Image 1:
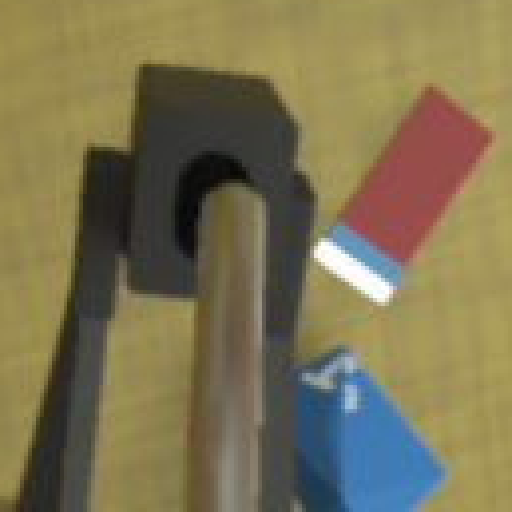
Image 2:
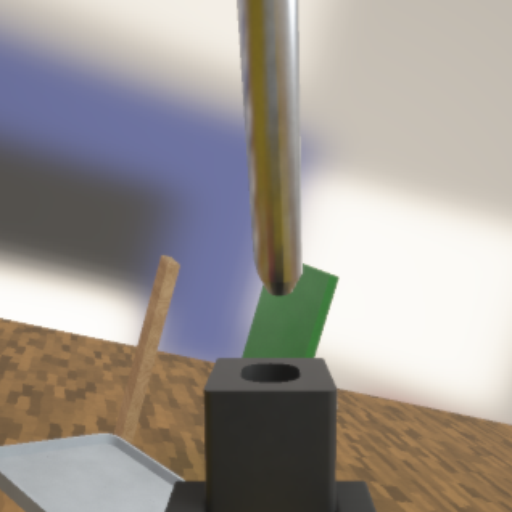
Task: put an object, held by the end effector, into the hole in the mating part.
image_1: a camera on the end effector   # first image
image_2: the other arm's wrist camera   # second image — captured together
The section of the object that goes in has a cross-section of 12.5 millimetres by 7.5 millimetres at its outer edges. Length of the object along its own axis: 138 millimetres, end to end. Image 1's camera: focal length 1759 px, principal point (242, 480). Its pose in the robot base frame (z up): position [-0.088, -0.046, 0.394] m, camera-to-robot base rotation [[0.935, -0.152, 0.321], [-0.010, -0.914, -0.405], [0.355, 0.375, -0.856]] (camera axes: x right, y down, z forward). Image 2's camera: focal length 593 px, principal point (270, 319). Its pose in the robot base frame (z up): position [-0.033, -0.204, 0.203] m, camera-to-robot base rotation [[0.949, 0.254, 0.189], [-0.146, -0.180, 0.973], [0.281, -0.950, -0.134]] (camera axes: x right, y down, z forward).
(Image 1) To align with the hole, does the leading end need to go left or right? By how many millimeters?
Left, 1.8 mm
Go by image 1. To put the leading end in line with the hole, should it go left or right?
Left
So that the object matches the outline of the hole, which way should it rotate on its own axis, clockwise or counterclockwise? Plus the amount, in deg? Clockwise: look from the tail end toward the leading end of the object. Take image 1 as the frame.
Clockwise, 8°
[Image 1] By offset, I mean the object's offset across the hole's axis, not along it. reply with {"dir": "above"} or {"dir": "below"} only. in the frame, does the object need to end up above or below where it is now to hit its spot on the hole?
{"dir": "below"}
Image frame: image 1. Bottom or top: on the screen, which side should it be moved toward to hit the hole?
bottom
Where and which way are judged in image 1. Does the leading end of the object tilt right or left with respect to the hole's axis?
Right
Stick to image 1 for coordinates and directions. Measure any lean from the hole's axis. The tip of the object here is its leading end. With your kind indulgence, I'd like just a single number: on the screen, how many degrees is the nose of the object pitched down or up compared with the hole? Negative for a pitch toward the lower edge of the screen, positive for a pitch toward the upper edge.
+25°
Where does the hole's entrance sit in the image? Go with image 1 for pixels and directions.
(211, 208)
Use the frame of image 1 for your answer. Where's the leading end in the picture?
(234, 207)
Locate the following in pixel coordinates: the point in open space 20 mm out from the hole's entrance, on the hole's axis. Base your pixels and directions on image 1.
(222, 243)
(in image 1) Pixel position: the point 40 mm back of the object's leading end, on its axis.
(223, 435)
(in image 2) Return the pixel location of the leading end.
(278, 284)
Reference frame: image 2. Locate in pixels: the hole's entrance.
(270, 372)
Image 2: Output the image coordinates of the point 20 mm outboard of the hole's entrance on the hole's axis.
(270, 255)
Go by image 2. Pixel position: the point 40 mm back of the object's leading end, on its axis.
(268, 31)
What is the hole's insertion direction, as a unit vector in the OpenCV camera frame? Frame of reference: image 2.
[0.00, 0.99, 0.14]
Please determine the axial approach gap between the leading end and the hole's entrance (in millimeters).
14.7 mm
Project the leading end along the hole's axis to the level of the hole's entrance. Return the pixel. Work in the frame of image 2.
(278, 367)
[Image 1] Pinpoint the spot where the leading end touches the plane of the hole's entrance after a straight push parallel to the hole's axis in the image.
(225, 183)
